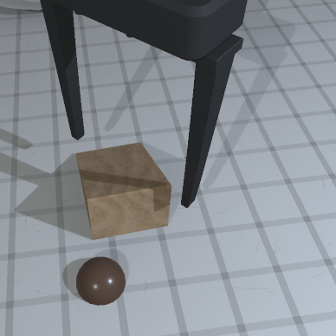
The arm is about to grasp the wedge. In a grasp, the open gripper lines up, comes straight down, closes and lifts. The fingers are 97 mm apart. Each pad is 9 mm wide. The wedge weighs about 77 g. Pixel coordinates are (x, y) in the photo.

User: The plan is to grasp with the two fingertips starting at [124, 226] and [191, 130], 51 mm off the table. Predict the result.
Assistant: The fingers miss it, and close on air.
